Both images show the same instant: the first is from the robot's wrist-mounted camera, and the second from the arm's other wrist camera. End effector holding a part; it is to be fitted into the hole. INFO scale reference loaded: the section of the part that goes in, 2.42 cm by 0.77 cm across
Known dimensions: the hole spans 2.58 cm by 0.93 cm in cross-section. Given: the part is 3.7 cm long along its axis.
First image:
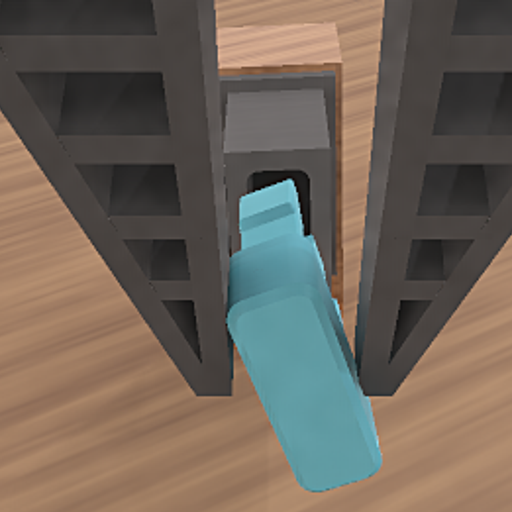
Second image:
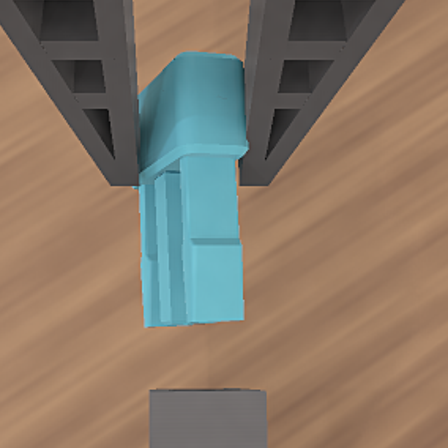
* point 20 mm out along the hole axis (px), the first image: [283, 320]
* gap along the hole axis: 9.7 mm
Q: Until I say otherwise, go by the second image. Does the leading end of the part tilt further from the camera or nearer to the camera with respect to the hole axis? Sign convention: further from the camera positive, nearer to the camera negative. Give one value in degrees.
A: 3
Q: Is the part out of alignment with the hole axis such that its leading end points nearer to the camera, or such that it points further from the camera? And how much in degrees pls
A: further, 3°
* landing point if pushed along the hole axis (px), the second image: [191, 390]
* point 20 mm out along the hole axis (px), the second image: [198, 258]
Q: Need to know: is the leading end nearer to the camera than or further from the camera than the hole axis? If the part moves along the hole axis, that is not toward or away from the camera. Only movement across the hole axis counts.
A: nearer
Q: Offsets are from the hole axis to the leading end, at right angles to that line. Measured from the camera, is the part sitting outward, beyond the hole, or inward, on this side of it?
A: Inward
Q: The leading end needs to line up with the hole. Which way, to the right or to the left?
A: right
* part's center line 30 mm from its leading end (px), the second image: [181, 126]
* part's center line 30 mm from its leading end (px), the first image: [305, 368]
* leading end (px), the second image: [190, 323]
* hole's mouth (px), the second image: [200, 389]
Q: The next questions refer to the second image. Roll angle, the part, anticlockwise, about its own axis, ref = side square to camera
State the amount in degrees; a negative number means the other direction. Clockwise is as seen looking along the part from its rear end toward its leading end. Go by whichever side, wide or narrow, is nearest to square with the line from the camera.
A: 21
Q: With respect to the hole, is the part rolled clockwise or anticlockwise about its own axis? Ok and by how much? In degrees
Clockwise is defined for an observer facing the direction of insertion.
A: anticlockwise, 17°
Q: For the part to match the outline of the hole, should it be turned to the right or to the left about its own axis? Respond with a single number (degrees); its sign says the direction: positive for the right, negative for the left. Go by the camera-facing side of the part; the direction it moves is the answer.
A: -17
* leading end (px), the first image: [291, 256]
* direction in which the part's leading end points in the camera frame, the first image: [-0.04, -0.61, 0.79]
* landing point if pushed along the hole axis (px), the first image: [290, 225]
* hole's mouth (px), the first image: [281, 251]
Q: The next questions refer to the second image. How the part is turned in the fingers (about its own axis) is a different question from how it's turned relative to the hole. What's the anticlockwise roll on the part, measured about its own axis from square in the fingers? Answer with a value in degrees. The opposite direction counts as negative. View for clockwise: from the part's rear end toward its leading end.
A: 20
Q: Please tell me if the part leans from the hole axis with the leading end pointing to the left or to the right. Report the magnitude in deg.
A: right, 2°
